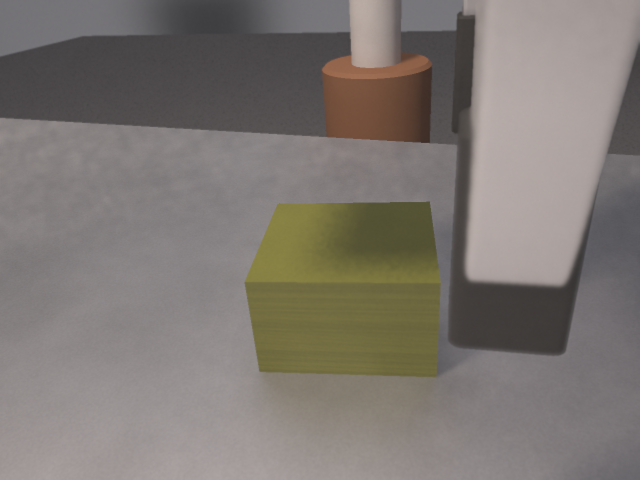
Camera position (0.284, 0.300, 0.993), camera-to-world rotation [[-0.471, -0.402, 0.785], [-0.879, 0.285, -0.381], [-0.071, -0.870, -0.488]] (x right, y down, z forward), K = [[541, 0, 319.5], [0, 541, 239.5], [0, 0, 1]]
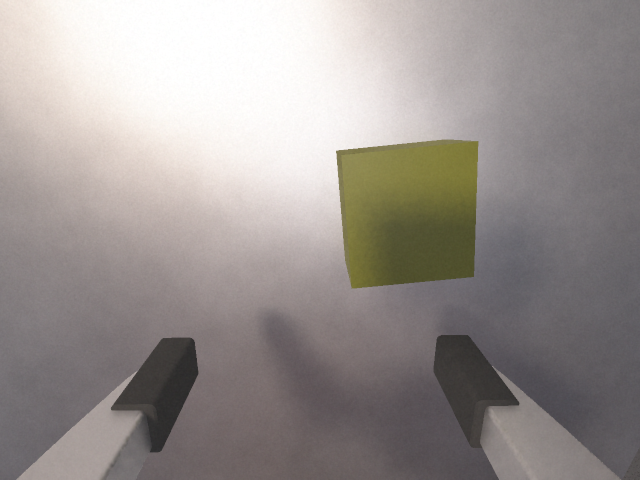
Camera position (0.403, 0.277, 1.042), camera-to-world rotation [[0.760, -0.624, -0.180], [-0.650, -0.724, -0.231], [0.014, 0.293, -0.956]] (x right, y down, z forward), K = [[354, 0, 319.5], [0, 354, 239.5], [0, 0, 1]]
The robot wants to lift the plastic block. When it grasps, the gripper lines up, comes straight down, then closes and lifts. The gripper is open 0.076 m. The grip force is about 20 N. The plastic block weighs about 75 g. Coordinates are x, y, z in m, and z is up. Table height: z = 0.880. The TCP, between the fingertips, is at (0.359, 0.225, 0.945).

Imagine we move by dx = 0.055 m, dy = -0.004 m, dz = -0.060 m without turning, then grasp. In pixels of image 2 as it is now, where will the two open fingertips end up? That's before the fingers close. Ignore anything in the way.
(329, 213) and (495, 212)

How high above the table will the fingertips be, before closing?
0.005 m

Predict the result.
It's held firmly, and lifts cleanly.

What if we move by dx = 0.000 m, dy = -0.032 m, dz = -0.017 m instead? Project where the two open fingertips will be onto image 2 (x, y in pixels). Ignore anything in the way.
(272, 383) and (467, 381)

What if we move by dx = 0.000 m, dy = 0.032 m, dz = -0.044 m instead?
(174, 243) and (356, 241)

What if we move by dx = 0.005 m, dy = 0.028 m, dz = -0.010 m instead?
(154, 272) and (387, 270)

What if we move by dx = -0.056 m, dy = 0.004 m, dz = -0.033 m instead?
(124, 376) and (299, 374)

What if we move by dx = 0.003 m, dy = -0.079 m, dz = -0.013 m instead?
(355, 460) and (542, 457)

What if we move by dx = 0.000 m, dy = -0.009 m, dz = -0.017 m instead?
(229, 343) and (433, 341)

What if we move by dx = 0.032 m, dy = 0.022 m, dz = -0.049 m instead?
(248, 209) and (427, 208)

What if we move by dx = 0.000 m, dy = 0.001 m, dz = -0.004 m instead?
(199, 347) and (429, 345)
